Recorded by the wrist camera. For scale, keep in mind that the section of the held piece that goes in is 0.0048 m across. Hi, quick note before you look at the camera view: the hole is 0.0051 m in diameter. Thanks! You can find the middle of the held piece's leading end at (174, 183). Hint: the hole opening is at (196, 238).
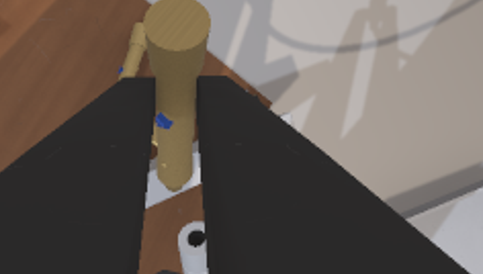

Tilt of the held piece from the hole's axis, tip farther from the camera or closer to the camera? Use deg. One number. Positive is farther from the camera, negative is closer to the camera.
13

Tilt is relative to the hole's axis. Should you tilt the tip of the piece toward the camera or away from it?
toward

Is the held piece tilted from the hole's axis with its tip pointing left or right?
Left
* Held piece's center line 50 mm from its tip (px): (176, 75)
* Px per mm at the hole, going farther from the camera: 3.3
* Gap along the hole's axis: 23.8 mm
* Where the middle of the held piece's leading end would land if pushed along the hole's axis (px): (184, 239)
